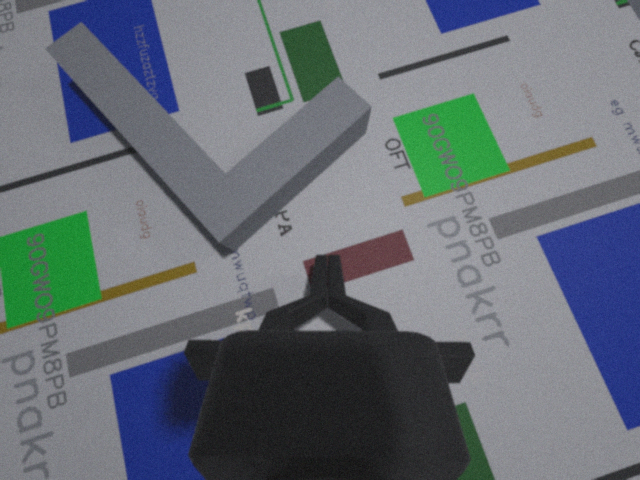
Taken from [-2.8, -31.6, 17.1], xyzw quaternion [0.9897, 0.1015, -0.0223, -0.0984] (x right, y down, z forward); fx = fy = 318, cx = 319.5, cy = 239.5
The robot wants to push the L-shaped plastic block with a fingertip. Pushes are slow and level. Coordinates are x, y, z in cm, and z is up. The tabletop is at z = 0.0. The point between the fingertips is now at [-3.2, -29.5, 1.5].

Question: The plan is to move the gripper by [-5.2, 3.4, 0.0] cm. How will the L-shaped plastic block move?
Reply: It slides along with almost no turn.

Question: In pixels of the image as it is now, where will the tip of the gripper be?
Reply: [244, 179]
